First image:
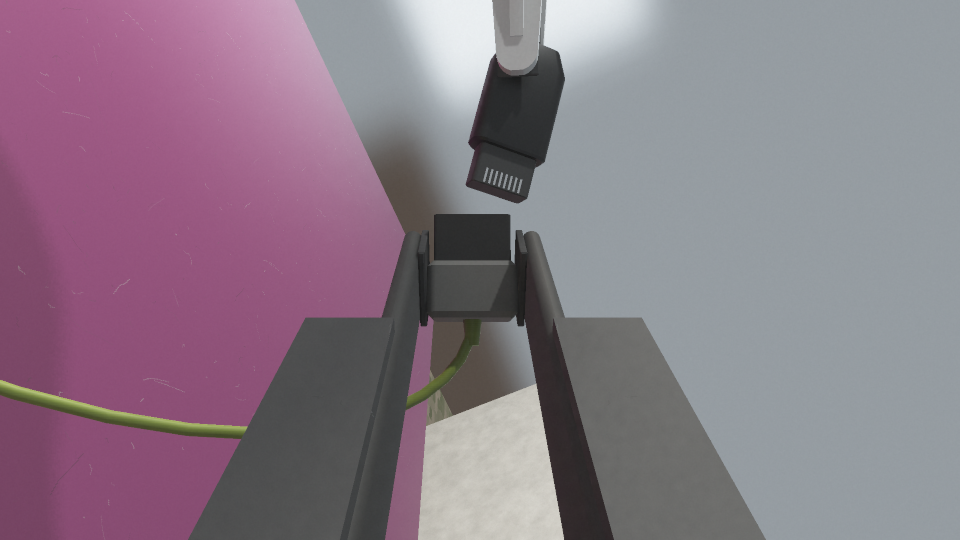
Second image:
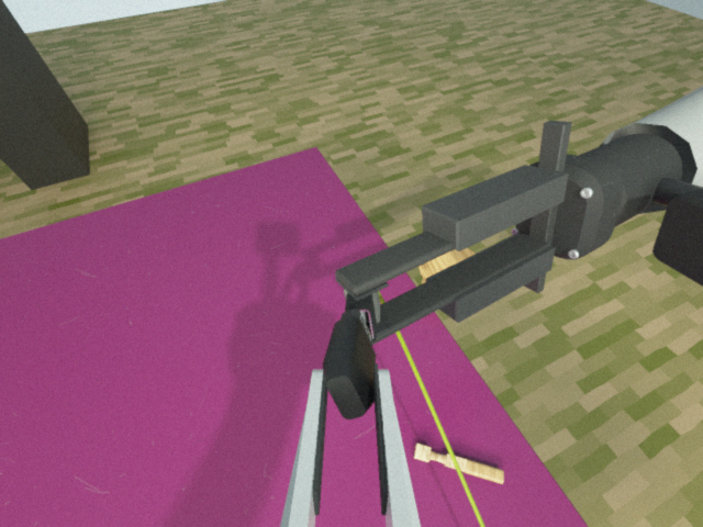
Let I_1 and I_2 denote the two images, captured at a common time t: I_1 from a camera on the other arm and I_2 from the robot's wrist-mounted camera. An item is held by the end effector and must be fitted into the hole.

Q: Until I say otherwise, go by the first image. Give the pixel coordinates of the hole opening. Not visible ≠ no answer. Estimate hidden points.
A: (472, 219)
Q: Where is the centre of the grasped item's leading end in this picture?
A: (495, 192)
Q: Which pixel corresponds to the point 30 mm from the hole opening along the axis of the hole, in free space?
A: (472, 102)
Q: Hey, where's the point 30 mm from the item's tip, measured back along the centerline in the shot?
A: (525, 79)
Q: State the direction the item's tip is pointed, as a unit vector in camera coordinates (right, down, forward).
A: [-0.25, 0.96, -0.14]
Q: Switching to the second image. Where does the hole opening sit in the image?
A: (360, 326)
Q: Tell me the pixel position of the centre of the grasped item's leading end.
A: (357, 327)
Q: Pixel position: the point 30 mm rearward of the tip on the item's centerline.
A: (349, 378)
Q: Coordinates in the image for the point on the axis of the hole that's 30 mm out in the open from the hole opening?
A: (356, 390)
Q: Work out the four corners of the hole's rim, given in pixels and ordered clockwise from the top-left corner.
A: (348, 312), (367, 310), (372, 339), (354, 340)
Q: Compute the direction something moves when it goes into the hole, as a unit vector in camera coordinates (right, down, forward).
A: [0.07, -0.53, 0.84]
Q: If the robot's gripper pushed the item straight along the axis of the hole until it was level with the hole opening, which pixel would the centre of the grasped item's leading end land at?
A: (358, 314)
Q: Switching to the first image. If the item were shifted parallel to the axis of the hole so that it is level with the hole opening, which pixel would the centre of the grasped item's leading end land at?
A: (496, 219)
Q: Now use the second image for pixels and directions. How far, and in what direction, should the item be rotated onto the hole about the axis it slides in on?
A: 16 degrees clockwise
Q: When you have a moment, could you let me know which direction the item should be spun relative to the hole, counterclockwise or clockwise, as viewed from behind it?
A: Clockwise
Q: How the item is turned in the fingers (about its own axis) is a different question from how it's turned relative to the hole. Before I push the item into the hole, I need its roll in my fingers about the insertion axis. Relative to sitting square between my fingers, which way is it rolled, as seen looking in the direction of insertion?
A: Counterclockwise
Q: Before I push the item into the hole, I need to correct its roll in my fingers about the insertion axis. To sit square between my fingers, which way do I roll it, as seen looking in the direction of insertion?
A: Clockwise
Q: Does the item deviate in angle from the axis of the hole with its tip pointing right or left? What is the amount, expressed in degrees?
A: right, 2°
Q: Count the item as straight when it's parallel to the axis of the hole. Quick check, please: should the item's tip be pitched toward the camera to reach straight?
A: Yes
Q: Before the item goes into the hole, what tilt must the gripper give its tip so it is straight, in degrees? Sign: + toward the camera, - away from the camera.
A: +14°
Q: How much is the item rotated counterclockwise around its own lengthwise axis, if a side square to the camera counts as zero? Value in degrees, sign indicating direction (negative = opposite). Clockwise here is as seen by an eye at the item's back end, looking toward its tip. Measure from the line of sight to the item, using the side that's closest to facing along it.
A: 32
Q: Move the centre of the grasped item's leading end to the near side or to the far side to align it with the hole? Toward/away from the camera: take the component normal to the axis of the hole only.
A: far side
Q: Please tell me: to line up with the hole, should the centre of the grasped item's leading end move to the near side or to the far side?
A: far side
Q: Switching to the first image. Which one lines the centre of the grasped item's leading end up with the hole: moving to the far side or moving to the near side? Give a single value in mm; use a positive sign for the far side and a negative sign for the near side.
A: -0.3
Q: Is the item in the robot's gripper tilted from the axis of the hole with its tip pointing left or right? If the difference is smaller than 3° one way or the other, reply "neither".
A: left
